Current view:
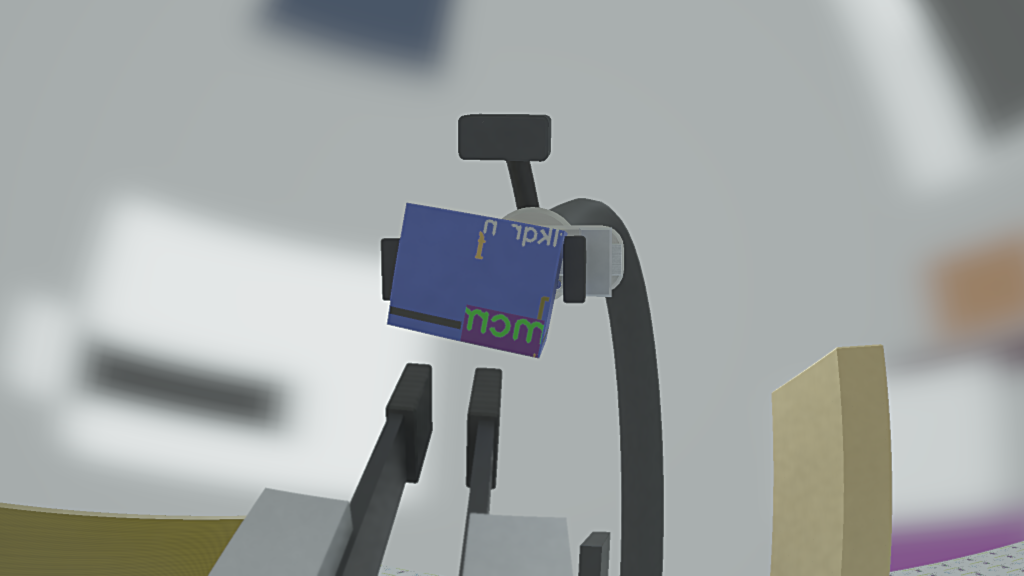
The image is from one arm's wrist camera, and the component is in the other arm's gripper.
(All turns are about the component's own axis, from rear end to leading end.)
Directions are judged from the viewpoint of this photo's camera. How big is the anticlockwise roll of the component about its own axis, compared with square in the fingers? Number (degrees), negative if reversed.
-11
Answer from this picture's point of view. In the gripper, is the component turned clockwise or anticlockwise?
clockwise
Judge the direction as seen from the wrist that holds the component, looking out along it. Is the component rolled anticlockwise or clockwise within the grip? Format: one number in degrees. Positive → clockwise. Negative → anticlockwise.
-11
